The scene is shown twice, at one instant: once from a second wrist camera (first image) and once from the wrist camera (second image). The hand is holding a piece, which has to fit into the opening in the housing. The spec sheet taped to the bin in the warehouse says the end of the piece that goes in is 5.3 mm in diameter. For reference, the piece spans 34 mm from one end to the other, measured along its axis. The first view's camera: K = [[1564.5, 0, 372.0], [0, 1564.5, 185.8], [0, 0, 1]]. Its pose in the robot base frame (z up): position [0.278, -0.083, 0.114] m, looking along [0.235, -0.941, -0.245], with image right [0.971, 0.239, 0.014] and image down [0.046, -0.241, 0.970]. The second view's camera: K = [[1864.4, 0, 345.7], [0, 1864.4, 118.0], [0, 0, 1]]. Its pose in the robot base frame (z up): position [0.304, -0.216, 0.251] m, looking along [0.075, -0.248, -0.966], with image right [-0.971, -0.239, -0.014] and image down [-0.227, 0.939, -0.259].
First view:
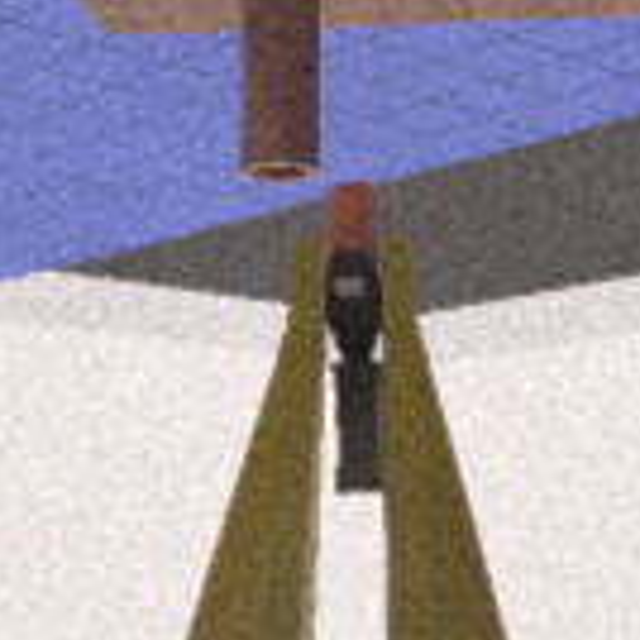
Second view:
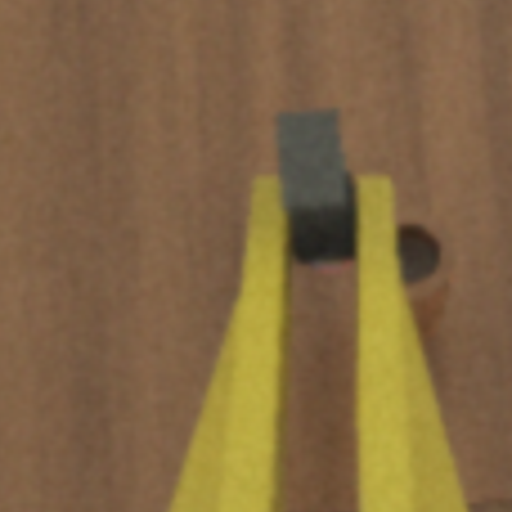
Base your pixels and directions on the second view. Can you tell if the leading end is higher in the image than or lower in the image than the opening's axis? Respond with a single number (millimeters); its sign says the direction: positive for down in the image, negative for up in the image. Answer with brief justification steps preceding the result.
Leading end at [330, 248], opening at [409, 253]
Gap along the axis ≈ 1.5 mm
Pushed straight in, it lands at [330, 251]
Its miss has a component of 2.3 px up in the image
Scale that way ≈ 9.9 px/mm
Offset = 2.3 / 9.9 = 0.2 mm
Answer: -0.2

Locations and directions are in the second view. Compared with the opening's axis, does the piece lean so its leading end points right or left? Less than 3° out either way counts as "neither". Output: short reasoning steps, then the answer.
Leading end at [330, 248]
30 mm back along its center line: [312, 171]
If it were straight, that would be at [322, 179]
The difference has a component of 9.8 px left
At about 12.01 px/mm, that's 9.8 / 12.01 = 0.8 mm
Its rear end leans asin(0.8 / 30) = 2° that way, so its leading end points right
Answer: neither

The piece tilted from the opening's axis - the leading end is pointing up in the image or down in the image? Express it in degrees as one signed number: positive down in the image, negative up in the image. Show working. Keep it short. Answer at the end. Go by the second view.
Leading end at [330, 248]
30 mm back along its center line: [312, 171]
If it were straight, that would be at [322, 179]
The difference has a component of 8.8 px up in the image
At about 11.7 px/mm, that's 8.8 / 11.7 = 0.8 mm
Its rear end leans asin(0.8 / 30) = 2° that way, so its leading end points down in the image
Answer: +2

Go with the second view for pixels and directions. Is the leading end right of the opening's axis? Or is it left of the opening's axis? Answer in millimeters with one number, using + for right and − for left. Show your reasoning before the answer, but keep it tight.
Leading end at [330, 248], opening at [409, 253]
Gap along the axis ≈ 1.5 mm
Pushed straight in, it lands at [330, 251]
Its miss has a component of 78.5 px left
Scale that way ≈ 10.06 px/mm
Offset = 78.5 / 10.06 = 7.8 mm
Answer: -7.8
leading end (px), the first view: [349, 185]
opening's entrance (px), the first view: [280, 173]
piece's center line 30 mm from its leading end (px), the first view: [360, 455]
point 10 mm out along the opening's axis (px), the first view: [280, 260]
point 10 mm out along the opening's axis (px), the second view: [411, 233]
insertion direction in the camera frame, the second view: [0.01, 0.26, 0.97]
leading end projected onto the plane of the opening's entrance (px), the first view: [349, 173]

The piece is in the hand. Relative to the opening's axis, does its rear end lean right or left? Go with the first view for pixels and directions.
right
